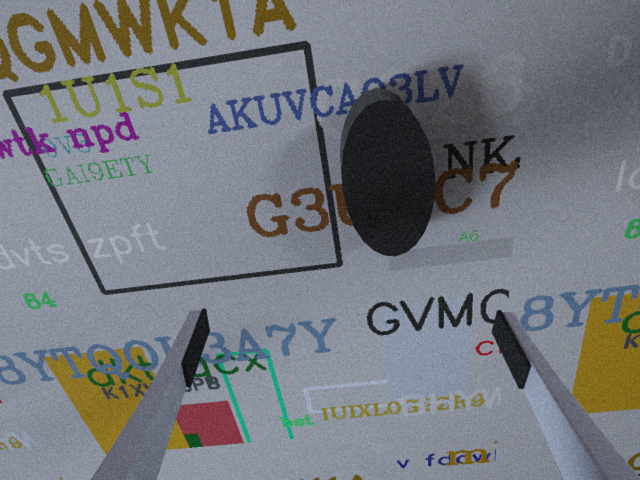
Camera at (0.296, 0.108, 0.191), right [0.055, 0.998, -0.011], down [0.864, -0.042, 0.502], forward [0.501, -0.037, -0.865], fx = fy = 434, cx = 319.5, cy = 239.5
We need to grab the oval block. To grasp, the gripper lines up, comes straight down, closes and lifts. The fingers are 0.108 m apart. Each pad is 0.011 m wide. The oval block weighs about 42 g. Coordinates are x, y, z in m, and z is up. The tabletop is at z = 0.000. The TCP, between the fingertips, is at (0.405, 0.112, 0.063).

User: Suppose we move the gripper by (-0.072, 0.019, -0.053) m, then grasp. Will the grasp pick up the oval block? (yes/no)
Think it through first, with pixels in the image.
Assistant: Open fingertips: (252, 93) and (522, 93)
Their height above the table: 0.011 m
Way in: clear.
The fingers overlap it by 0.012 m from their tips.
They meet a corner or a slope.
That's too steep for friction to hold.
Answer: no

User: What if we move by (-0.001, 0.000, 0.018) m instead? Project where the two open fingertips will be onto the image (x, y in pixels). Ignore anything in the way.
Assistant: (195, 351) and (512, 353)

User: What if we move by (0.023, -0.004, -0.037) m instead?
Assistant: (228, 306) and (453, 307)

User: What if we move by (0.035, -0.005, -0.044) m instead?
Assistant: (230, 316) and (443, 317)

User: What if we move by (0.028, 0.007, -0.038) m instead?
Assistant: (252, 310) and (474, 312)
